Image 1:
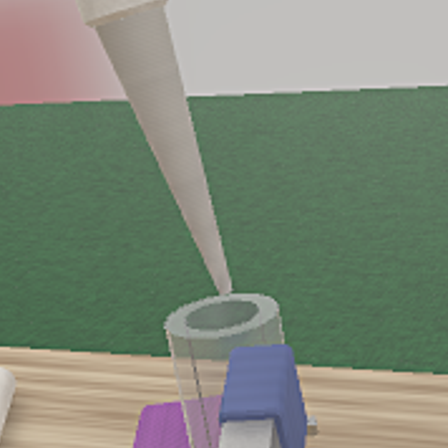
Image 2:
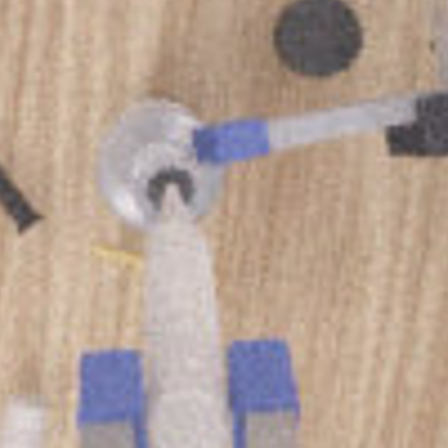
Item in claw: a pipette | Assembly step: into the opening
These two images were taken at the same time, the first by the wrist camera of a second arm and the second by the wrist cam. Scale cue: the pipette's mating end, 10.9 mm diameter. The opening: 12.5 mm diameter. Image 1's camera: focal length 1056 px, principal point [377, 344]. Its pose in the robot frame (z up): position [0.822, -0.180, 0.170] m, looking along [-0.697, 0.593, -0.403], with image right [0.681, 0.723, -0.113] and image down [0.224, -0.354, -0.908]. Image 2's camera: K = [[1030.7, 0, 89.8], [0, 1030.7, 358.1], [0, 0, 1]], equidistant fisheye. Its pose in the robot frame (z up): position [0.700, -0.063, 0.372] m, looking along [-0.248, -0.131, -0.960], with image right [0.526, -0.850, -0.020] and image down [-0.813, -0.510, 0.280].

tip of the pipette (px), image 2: [171, 186]
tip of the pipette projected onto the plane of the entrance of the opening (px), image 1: [230, 314]
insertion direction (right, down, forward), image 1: [0.11, 0.91, 0.40]
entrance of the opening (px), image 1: [222, 314]
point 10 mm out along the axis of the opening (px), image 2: [173, 195]

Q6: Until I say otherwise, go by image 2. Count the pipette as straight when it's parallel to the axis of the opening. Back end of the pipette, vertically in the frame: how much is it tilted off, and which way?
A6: 11°, down
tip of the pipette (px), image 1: [226, 292]
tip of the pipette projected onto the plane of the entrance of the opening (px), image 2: [170, 184]
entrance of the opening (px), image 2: [170, 190]

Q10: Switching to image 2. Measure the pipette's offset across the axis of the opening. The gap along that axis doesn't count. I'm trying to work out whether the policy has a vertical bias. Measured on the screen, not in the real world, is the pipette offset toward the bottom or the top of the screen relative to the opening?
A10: Top

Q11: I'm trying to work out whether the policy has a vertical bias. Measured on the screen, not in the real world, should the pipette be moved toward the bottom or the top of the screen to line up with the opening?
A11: Bottom
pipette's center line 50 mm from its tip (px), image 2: [177, 258]
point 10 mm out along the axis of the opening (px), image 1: [211, 257]
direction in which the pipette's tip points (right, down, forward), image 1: [0.28, 0.91, 0.32]
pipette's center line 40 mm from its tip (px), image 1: [140, 48]

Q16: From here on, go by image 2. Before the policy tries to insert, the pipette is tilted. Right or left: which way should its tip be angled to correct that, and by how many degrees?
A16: Left, 2 degrees
